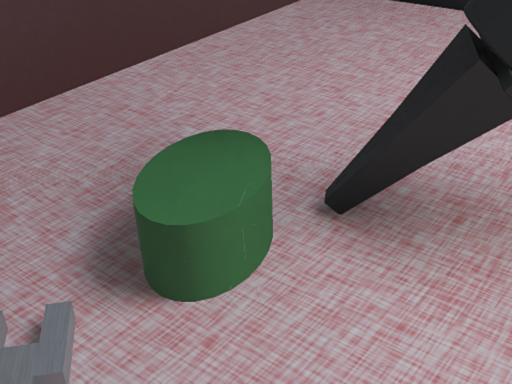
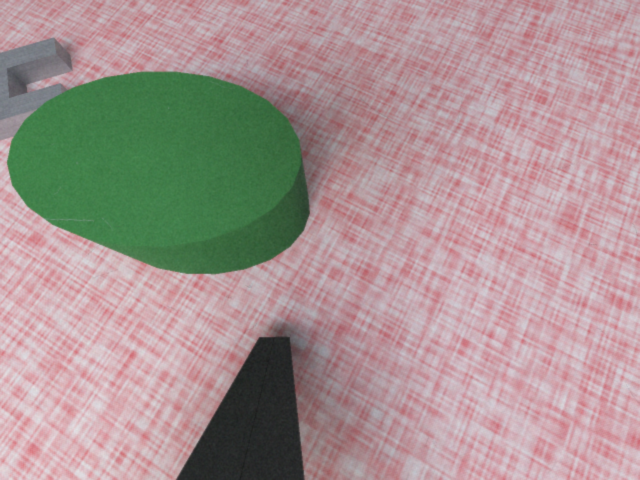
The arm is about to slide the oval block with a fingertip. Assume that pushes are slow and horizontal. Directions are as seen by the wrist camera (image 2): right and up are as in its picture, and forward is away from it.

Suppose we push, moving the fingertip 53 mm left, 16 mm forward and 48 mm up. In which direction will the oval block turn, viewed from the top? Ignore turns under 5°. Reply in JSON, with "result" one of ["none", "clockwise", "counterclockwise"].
{"result": "clockwise"}
